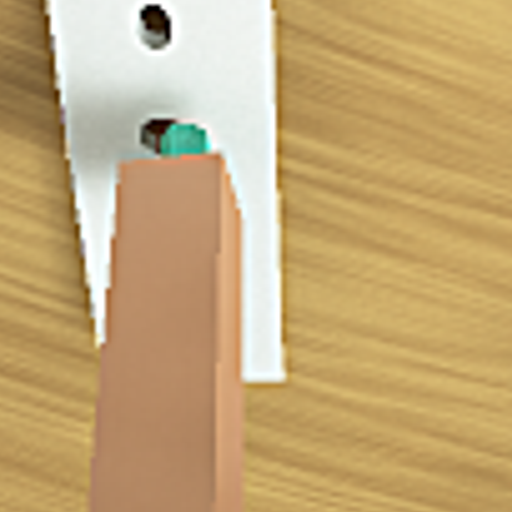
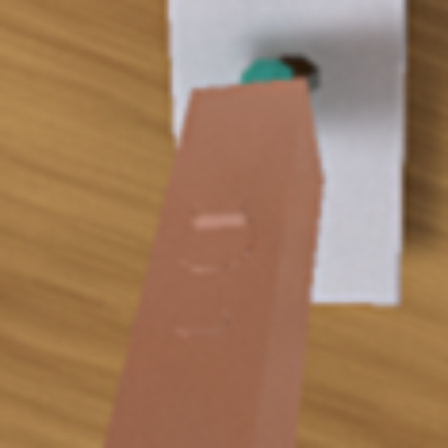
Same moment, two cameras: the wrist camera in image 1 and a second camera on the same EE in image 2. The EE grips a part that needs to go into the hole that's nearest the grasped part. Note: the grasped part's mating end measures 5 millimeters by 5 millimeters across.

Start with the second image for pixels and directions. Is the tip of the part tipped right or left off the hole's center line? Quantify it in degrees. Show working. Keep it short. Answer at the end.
Tip at [268, 79]
30 mm back along its center line: [225, 323]
If it were straight, that would be at [238, 345]
The difference has a component of 15.3 px left
At about 12.52 px/mm, that's 15.3 / 12.52 = 1.2 mm
Its back end leans asin(1.2 / 30) = 2° that way, so its tip points right
Answer: right, 2°

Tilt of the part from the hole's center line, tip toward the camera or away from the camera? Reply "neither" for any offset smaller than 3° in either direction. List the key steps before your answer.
Tip at [268, 79]
30 mm back along its center line: [225, 323]
If it were straight, that would be at [238, 345]
The difference has a component of 19.1 px toward the camera
At about 9.02 px/mm, that's 19.1 / 9.02 = 2.1 mm
Its back end leans asin(2.1 / 30) = 4° that way, so its tip points away from the camera
Answer: away

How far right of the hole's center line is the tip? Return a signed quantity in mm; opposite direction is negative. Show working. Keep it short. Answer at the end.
Tip at [268, 79], hole at [293, 77]
Gap along the axis ≈ 0.4 mm
Pushed straight in, it lands at [268, 76]
Its miss has a component of 24.5 px left
Scale that way ≈ 10.24 px/mm
Offset = 24.5 / 10.24 = 2.4 mm
Answer: -2.4
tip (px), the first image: [185, 138]
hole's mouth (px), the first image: [163, 136]
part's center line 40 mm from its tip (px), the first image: [170, 454]
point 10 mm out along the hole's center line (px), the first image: [155, 200]
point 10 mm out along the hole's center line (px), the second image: [286, 154]
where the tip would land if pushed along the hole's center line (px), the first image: [186, 136]

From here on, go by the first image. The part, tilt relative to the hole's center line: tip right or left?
left
